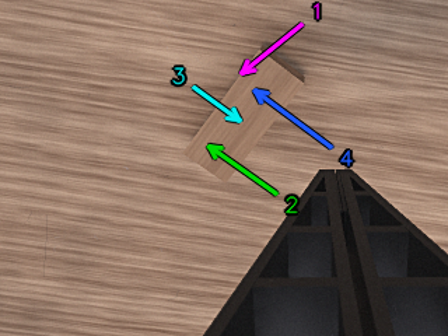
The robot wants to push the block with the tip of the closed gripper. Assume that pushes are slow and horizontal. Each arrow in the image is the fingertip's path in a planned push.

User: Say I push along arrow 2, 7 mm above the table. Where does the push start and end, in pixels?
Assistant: From (276, 193) to (209, 146)

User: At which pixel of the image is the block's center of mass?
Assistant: (244, 114)

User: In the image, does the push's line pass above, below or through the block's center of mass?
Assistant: Below it

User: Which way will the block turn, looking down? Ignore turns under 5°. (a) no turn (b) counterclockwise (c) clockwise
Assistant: c
